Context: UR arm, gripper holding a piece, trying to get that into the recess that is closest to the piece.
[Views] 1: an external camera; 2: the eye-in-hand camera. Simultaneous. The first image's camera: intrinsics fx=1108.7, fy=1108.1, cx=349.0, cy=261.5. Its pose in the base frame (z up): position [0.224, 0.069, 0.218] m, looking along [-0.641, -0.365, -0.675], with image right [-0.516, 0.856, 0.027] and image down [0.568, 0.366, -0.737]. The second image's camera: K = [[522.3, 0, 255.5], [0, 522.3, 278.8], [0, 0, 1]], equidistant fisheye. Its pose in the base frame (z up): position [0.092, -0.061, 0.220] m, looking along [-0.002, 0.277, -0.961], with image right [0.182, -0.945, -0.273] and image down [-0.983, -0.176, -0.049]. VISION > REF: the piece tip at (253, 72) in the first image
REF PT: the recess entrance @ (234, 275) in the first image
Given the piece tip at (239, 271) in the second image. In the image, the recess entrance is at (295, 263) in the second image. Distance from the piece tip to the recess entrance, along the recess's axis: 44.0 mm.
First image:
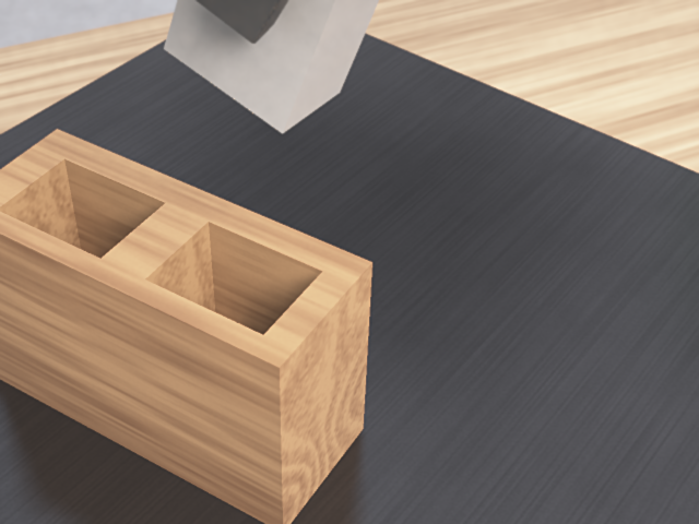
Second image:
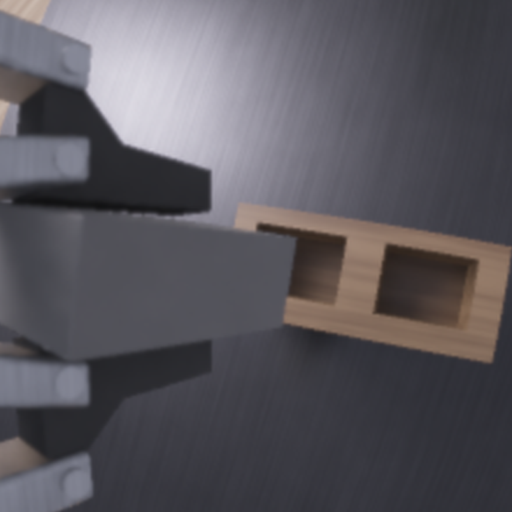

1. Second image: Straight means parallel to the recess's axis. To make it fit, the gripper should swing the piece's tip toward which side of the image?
Left
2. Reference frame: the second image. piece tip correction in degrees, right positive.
-18
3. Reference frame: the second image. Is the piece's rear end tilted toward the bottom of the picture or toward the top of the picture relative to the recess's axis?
Down
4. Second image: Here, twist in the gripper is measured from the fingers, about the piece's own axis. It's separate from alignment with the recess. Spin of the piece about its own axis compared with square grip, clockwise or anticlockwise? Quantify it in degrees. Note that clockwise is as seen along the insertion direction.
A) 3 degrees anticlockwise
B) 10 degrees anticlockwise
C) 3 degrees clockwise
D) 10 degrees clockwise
D
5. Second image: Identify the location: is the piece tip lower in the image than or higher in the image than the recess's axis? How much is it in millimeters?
5 mm lower
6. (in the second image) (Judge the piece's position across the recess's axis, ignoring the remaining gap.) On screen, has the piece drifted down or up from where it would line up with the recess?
Down
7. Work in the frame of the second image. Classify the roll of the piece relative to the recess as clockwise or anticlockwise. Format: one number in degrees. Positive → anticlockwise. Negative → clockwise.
-1
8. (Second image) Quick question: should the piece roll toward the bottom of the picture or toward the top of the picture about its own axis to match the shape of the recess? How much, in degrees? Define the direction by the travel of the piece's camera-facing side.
1 degree up
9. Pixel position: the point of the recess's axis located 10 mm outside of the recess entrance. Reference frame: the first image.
(232, 236)
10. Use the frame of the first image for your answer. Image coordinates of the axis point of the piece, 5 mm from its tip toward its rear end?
(261, 49)
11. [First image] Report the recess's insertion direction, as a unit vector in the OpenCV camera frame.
[-0.03, 0.74, 0.68]
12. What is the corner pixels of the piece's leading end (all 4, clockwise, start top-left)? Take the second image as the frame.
(200, 222), (297, 238), (283, 326), (189, 300)
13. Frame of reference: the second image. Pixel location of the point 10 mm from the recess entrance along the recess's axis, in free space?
(288, 260)
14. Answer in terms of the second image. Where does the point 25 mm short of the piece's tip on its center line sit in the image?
(156, 271)
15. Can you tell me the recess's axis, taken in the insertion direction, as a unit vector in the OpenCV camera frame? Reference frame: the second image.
[0.27, 0.05, 0.96]
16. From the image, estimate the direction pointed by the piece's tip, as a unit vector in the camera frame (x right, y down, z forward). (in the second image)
[0.55, -0.01, 0.83]
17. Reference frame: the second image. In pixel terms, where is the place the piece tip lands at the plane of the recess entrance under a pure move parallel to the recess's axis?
(284, 281)
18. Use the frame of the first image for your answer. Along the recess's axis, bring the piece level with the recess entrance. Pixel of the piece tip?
(260, 262)
